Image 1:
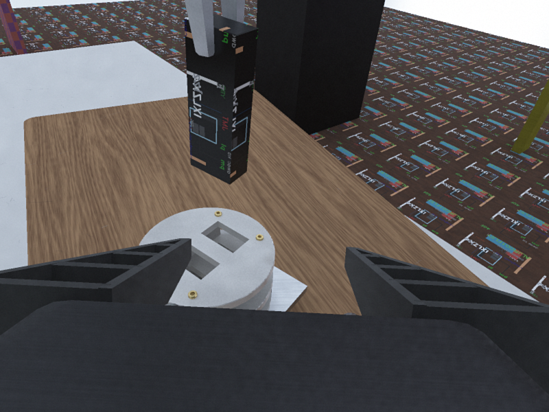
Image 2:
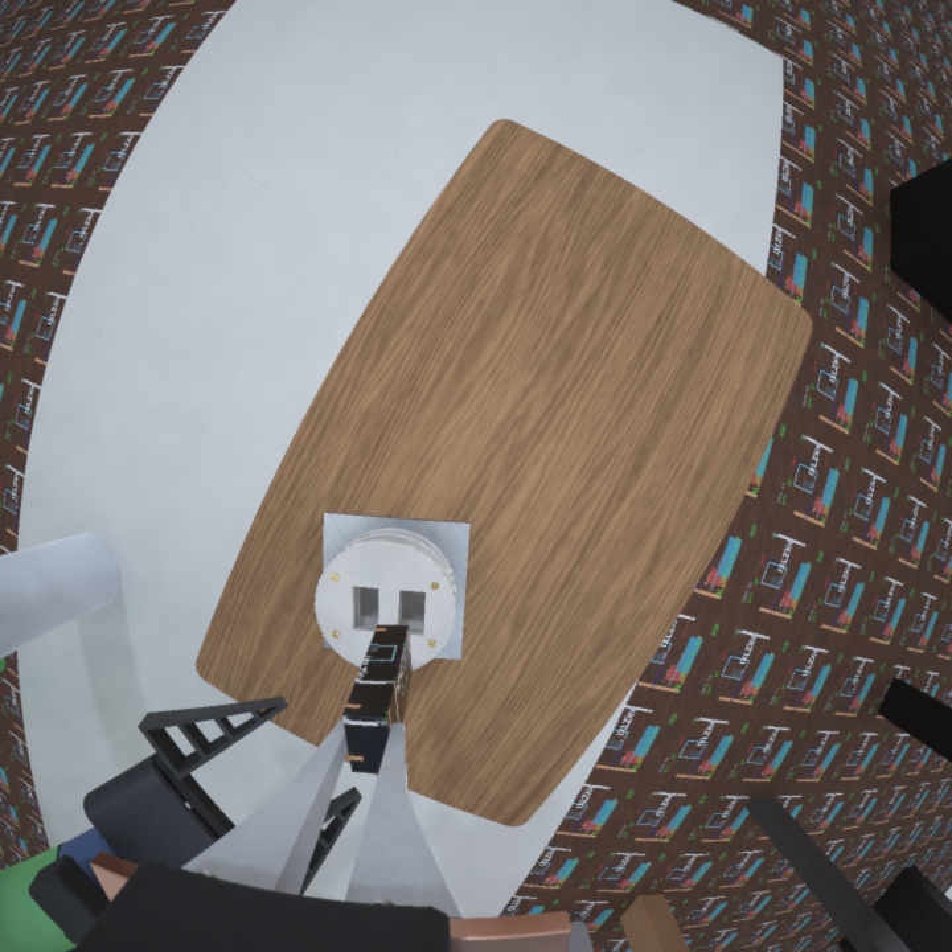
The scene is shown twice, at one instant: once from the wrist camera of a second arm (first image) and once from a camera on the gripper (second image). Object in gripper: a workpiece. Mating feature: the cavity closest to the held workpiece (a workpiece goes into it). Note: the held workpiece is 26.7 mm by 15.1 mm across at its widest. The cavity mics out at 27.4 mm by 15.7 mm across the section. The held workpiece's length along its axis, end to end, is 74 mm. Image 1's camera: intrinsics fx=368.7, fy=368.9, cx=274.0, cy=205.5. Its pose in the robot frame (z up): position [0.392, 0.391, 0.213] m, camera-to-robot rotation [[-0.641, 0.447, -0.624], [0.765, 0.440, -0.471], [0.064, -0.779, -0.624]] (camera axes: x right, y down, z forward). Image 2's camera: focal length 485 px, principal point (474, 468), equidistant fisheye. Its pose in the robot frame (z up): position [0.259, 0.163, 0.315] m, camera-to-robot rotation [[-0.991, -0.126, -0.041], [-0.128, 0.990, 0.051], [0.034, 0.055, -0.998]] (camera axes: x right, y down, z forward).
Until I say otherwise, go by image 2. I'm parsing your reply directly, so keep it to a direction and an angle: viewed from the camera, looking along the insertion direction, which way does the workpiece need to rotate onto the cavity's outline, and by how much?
clockwise 4°
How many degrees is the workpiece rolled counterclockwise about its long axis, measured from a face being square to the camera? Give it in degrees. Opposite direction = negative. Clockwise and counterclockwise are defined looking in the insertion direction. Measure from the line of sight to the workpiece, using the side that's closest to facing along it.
17
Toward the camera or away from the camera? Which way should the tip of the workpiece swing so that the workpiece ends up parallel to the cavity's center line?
away
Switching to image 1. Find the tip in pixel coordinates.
(218, 168)
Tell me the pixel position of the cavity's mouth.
(225, 236)
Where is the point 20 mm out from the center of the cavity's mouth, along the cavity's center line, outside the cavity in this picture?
(224, 212)
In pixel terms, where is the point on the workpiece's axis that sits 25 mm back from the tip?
(219, 128)
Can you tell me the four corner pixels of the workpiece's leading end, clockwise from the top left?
(190, 165), (208, 153), (246, 172), (229, 185)
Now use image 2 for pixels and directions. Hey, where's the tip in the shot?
(395, 649)
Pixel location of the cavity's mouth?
(411, 613)
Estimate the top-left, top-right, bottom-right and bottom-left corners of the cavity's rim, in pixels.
(398, 590), (425, 592), (423, 635), (397, 633)
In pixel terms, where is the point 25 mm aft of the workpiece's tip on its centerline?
(387, 676)
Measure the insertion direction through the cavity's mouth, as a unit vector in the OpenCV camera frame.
[-0.03, -0.06, 1.00]
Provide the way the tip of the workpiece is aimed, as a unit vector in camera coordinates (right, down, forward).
[-0.02, -0.12, 0.99]
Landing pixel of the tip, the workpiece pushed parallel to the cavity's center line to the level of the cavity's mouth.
(406, 612)
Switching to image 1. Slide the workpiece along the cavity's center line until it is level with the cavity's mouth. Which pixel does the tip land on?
(221, 238)
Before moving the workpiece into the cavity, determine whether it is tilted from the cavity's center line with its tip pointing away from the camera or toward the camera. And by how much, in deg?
3° away
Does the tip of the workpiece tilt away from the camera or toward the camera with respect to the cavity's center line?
away
